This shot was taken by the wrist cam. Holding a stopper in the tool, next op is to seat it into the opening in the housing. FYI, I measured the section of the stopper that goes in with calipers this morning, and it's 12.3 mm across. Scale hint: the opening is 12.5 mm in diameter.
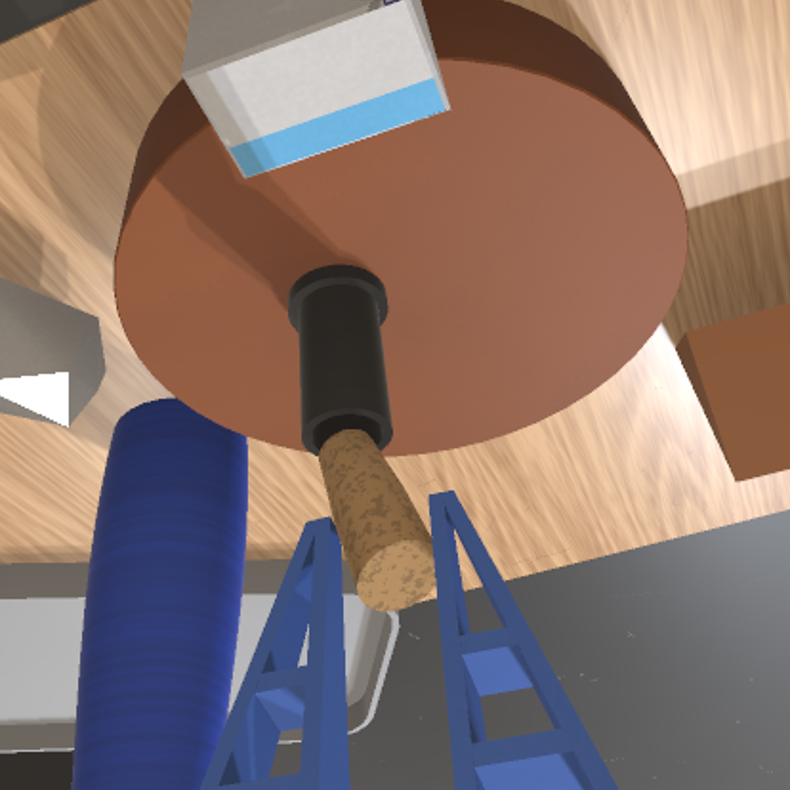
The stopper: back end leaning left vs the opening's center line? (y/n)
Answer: no

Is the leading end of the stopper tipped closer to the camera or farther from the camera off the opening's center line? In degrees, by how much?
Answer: farther, 16.9°

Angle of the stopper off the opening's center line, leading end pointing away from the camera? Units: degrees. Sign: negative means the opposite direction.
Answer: +16.9

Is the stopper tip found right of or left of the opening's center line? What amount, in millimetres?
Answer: left, 0.3 mm

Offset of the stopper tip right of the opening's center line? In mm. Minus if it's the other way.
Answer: -0.3
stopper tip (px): [346, 453]
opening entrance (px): [347, 435]
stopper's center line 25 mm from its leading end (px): [396, 566]
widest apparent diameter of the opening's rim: 72 px
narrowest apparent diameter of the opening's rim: 41 px
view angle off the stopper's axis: 43.1°
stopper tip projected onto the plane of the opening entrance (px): [345, 442]
